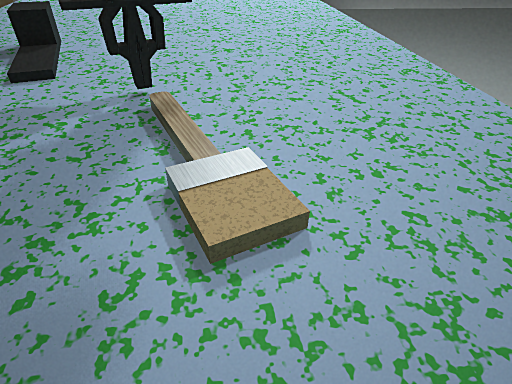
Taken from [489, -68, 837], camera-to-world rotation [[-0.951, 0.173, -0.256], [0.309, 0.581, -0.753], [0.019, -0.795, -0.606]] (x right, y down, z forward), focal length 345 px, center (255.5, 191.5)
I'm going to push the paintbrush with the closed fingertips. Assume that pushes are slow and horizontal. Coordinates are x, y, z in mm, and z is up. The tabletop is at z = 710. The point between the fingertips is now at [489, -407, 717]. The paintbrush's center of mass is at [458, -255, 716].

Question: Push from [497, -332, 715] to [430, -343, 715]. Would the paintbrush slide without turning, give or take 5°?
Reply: No
